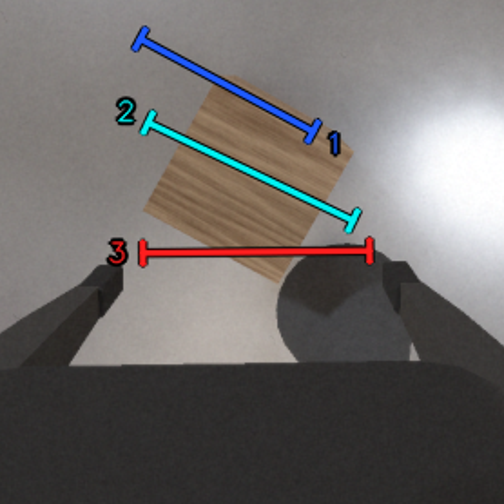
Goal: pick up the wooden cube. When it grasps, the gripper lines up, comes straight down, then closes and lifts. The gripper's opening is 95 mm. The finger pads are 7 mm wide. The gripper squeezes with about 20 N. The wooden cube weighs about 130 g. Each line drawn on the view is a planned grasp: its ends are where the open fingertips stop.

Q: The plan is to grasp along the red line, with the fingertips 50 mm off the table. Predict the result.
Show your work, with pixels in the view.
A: Open fingertips: (142, 253) and (369, 250)
Way in: clear.
The fingers overlap it by 10 mm from their tips.
They meet a corner or a slope.
That's too steep for friction to hold.
Answer: It slips out as the fingers close.
